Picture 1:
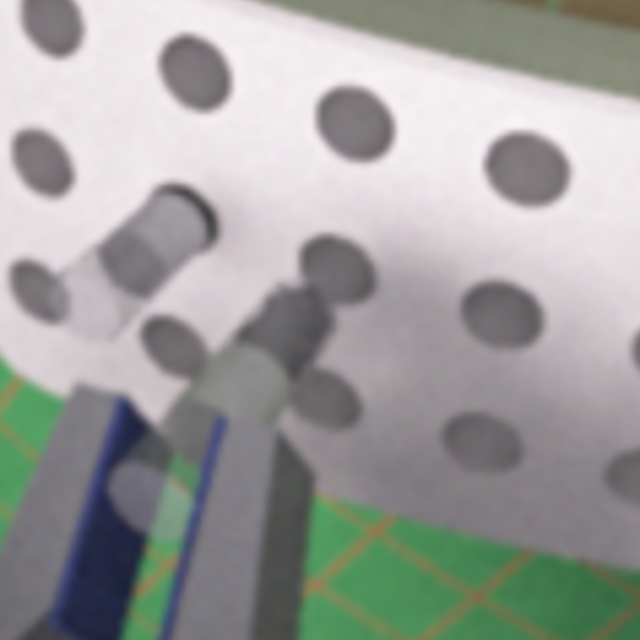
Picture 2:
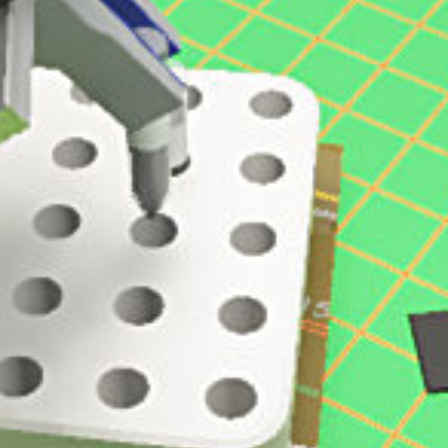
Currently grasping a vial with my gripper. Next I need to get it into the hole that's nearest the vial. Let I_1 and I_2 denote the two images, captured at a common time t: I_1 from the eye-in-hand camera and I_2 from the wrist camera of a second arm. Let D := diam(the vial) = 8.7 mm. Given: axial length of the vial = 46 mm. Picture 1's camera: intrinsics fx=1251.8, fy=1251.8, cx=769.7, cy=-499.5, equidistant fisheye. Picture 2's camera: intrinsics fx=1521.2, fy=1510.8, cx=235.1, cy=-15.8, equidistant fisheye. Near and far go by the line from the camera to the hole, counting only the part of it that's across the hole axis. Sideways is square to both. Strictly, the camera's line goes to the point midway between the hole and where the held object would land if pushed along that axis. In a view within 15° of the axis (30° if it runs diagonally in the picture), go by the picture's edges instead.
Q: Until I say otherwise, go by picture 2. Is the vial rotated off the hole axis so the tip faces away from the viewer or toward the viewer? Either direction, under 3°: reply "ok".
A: ok
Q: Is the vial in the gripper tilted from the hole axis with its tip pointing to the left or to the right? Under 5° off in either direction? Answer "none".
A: none
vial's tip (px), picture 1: (323, 284)
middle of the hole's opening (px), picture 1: (336, 270)
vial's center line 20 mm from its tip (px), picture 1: (261, 365)
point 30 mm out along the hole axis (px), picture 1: (244, 396)
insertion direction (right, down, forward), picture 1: [-0.01, 0.13, 0.99]
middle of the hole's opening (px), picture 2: (154, 230)
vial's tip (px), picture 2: (152, 217)
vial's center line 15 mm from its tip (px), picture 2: (149, 164)
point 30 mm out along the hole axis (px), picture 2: (148, 124)
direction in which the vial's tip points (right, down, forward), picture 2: [0.00, 0.79, 0.62]
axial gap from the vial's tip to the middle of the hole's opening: 3.4 mm
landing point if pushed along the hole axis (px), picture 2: (152, 228)
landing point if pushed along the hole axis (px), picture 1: (332, 271)
